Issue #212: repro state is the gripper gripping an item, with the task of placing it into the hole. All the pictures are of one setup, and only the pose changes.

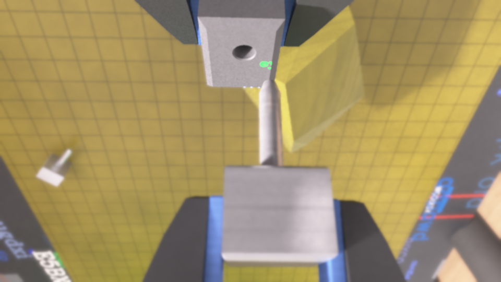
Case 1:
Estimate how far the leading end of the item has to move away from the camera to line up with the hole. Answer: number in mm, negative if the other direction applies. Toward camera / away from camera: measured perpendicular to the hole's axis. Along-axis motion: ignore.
0.4

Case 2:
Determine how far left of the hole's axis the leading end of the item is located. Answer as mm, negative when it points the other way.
-5.1

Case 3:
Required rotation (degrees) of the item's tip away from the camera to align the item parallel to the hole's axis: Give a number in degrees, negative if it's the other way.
0.0

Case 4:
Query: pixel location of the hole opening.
(244, 53)

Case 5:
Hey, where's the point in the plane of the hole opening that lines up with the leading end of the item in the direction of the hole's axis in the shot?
(268, 51)

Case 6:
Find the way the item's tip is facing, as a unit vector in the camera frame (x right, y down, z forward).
[0.00, -0.91, 0.42]

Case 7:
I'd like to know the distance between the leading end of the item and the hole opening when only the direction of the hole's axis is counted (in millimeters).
7.9 mm

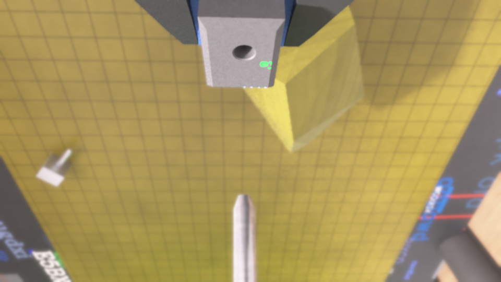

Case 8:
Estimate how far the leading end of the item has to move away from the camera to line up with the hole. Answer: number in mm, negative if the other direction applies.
-8.4

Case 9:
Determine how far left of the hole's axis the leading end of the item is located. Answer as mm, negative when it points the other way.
-0.3

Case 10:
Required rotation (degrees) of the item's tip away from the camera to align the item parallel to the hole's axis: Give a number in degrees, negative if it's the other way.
2.5

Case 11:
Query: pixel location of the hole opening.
(244, 53)

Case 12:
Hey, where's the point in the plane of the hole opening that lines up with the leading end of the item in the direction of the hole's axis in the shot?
(245, 76)

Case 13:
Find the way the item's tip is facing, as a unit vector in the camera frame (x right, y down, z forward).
[-0.02, -0.93, 0.38]

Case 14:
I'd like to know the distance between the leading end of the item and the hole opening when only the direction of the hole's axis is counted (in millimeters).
28.3 mm

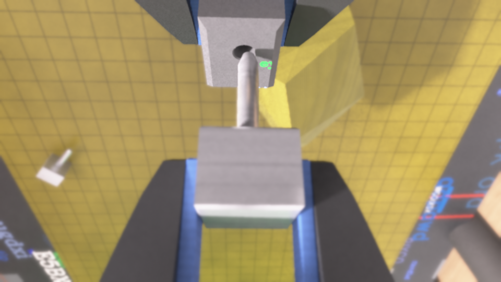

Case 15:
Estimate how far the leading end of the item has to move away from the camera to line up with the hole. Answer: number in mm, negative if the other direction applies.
0.7

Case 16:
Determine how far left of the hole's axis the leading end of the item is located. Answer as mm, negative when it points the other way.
-0.9

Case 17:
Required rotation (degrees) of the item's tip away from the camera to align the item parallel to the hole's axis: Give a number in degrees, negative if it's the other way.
0.0

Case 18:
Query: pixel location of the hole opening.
(244, 53)

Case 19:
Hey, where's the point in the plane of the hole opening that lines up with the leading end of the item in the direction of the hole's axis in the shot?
(248, 51)

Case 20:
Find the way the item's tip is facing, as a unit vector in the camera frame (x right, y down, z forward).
[0.00, -0.91, 0.42]

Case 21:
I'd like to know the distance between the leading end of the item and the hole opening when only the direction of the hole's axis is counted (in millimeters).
1.2 mm

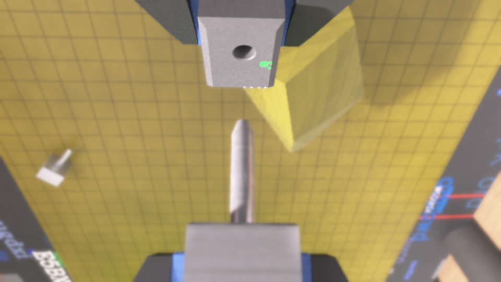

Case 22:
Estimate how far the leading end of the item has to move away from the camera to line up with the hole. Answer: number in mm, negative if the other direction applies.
0.0

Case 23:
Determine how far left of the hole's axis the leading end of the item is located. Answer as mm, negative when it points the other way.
0.0

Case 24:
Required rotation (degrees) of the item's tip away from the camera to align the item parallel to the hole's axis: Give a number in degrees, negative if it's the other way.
0.0

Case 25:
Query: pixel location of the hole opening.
(244, 53)

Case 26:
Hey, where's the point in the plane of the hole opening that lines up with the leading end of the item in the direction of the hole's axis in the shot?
(244, 53)

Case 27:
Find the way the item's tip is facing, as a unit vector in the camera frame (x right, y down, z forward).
[0.00, -0.91, 0.42]

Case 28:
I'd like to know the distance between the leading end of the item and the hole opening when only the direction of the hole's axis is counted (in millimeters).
16.4 mm

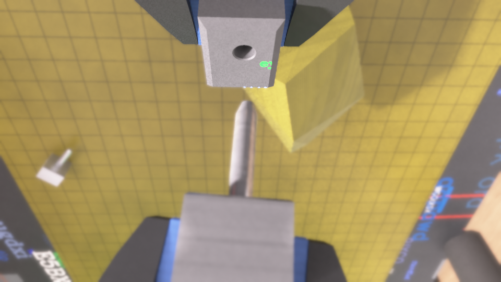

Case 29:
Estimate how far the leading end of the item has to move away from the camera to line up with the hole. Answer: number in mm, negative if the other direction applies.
0.7

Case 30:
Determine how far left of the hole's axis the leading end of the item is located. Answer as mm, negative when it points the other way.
-0.8

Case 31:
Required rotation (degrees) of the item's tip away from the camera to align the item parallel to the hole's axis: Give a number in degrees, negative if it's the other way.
-0.3

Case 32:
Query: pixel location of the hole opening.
(244, 53)

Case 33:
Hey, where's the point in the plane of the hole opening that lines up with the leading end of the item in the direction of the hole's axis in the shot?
(248, 50)

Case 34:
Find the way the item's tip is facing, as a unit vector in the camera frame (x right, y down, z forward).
[0.07, -0.90, 0.42]

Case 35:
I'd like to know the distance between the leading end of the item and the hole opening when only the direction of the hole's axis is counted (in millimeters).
12.8 mm

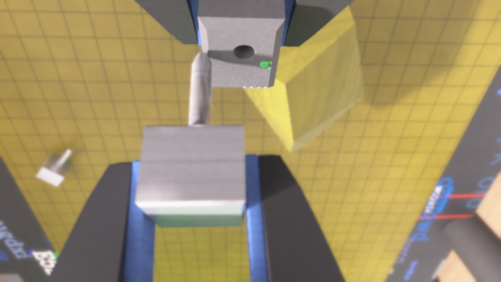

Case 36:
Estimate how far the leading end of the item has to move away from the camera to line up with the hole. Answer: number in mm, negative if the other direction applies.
-0.8

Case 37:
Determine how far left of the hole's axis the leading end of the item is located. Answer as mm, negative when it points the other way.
8.6

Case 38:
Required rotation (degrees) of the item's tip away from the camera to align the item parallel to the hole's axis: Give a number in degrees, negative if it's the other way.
-1.0

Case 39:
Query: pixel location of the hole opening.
(244, 53)

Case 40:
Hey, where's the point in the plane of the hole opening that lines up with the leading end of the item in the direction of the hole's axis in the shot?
(203, 53)

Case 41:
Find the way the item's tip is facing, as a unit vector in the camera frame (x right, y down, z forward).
[-0.03, -0.90, 0.43]

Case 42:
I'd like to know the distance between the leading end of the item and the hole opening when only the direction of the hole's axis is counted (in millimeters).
0.8 mm

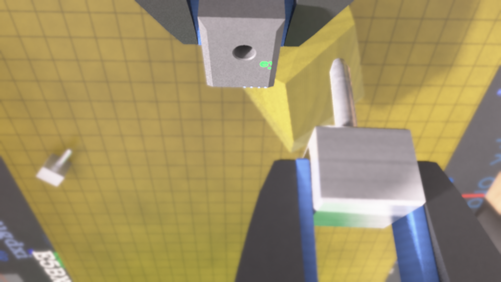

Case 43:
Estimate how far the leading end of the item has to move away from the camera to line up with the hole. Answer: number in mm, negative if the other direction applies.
-5.7

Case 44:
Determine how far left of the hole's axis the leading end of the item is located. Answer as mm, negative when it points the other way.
-19.8

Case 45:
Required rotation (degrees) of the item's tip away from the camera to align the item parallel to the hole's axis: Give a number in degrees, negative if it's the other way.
-2.5

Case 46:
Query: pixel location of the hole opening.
(244, 53)

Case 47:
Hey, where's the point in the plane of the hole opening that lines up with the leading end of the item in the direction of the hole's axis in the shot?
(338, 61)

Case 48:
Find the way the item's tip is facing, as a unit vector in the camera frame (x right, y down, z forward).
[0.03, -0.89, 0.45]

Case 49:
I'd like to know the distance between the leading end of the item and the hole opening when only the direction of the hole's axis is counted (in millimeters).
0.2 mm

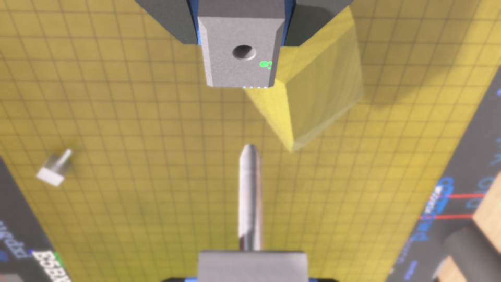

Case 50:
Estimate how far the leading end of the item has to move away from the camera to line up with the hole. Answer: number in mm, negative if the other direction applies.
-3.8

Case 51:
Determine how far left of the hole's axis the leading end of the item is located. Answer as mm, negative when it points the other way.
-1.5

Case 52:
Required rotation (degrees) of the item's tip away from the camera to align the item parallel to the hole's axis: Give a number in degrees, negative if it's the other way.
0.0

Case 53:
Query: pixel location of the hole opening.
(244, 53)

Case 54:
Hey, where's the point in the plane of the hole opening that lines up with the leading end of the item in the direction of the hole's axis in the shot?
(251, 64)

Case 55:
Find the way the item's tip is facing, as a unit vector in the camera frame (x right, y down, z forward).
[0.00, -0.91, 0.42]

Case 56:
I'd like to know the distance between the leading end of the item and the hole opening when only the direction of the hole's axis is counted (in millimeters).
19.8 mm
